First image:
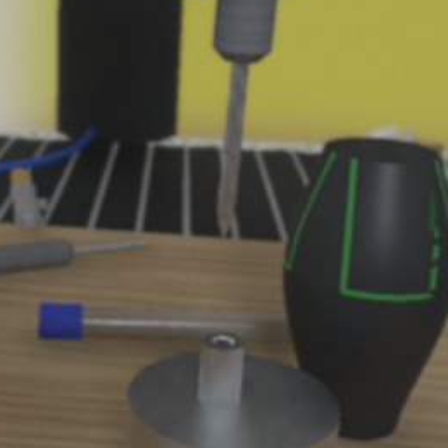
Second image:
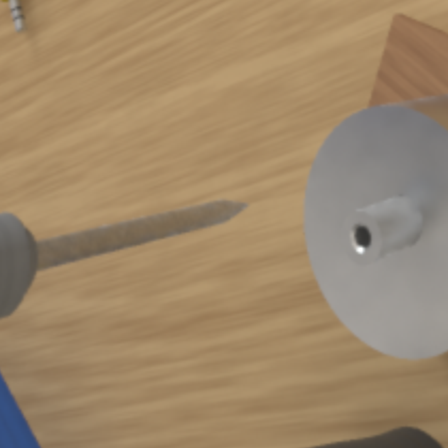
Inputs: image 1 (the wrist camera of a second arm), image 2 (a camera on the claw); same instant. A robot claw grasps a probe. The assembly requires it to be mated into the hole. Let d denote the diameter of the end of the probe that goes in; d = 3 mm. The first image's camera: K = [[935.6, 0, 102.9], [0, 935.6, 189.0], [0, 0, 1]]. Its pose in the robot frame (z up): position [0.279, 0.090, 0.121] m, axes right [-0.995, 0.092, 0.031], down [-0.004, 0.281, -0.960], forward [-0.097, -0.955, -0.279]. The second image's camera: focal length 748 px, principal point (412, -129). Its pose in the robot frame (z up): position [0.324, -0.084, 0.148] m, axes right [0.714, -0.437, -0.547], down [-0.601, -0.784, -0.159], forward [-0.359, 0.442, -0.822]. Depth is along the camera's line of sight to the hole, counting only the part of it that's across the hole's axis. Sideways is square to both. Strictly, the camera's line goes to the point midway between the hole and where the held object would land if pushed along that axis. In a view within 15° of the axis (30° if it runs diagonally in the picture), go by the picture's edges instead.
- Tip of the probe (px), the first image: (223, 237)
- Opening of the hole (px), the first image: (223, 341)
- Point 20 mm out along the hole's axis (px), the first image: (230, 244)
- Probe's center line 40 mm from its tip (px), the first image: (245, 11)
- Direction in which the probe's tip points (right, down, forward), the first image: [-0.05, 0.95, 0.31]
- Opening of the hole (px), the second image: (360, 237)
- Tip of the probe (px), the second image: (247, 205)
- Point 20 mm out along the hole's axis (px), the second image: (275, 272)
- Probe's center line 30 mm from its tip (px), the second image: (39, 255)
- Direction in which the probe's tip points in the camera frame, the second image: [0.57, 0.18, 0.80]
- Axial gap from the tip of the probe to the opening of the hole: 24.4 mm
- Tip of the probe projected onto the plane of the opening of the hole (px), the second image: (354, 174)
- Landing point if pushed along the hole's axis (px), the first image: (214, 362)
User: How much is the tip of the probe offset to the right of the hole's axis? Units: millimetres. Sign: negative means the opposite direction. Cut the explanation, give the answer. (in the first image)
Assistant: -1.4
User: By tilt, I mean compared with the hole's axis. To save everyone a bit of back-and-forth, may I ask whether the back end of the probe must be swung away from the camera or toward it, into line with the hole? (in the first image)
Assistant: Away
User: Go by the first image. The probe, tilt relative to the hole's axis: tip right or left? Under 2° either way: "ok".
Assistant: ok
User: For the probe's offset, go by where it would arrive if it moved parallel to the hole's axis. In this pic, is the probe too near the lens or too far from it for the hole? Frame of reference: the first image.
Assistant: Too near
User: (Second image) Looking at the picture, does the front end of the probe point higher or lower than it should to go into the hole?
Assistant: lower
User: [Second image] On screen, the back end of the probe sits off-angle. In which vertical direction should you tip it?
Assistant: Down
